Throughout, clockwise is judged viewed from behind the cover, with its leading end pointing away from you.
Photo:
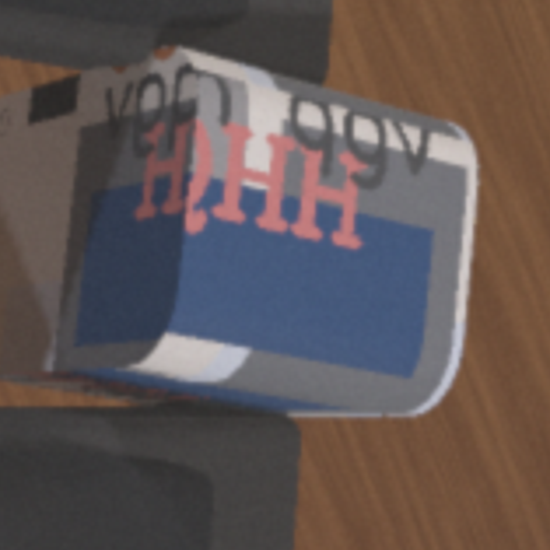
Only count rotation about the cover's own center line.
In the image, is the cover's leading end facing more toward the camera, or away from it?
Away
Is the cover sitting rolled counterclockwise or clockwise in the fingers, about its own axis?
Counterclockwise
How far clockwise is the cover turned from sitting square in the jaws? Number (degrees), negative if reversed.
-6
